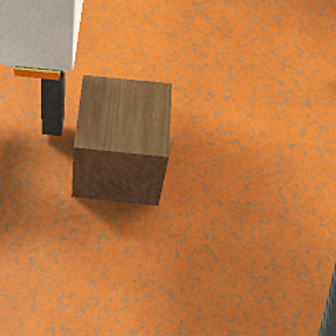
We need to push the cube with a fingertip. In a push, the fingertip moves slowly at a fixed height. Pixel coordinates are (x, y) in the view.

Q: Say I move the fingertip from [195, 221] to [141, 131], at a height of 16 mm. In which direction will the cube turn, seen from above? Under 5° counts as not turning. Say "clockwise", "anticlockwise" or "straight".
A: anticlockwise
